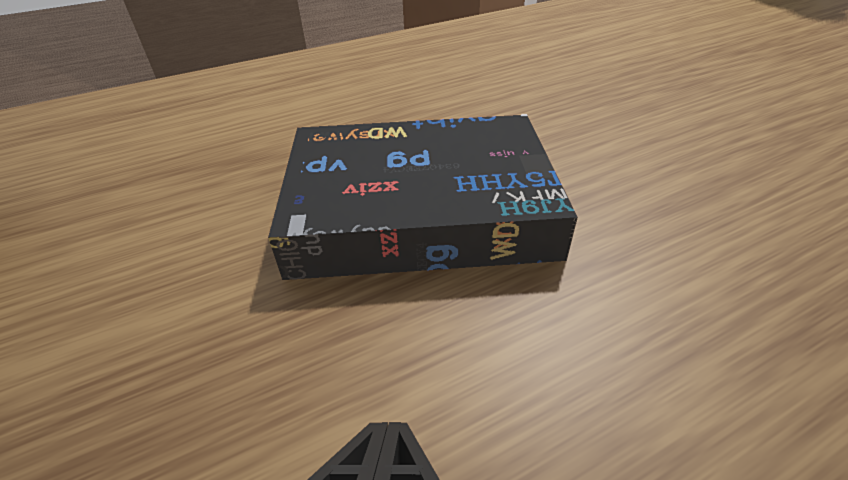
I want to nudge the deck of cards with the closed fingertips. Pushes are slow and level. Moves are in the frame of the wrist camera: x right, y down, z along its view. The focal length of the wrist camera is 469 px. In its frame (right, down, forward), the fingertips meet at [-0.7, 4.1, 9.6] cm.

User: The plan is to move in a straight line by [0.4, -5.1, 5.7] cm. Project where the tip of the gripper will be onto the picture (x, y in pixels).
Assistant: [415, 206]

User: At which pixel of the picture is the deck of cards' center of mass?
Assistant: [418, 187]

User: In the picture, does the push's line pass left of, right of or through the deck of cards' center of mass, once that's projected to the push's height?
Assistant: Through it

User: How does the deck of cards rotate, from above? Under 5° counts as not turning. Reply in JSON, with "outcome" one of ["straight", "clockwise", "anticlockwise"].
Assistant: {"outcome": "straight"}

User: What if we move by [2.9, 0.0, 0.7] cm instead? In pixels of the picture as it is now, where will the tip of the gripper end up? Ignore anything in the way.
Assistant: [524, 427]

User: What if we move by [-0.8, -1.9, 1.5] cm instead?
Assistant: [360, 331]
